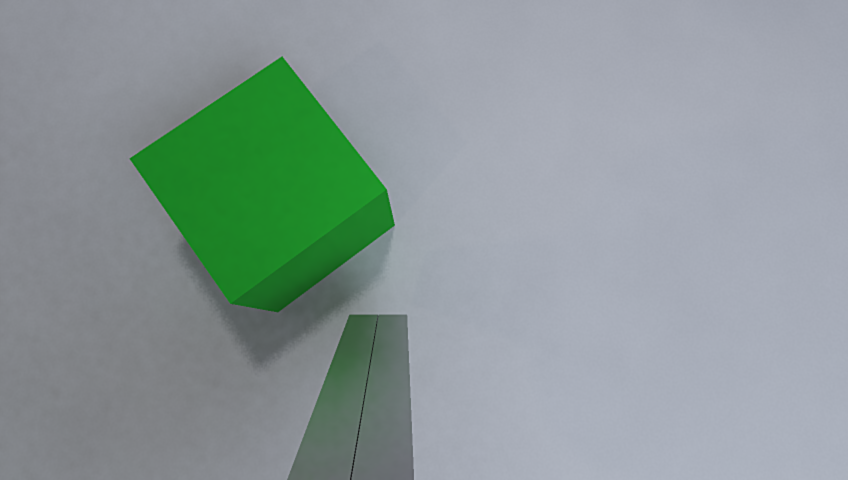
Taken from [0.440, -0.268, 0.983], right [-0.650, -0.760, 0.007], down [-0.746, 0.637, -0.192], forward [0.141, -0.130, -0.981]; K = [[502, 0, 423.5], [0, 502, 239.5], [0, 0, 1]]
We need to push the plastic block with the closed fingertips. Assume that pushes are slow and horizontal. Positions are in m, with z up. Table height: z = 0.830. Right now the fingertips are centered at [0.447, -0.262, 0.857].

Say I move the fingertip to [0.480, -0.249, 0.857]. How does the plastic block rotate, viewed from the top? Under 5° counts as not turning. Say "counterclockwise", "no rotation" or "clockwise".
clockwise

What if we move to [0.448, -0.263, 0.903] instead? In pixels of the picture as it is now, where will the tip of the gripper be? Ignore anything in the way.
[357, 320]

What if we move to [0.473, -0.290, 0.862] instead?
[400, 177]
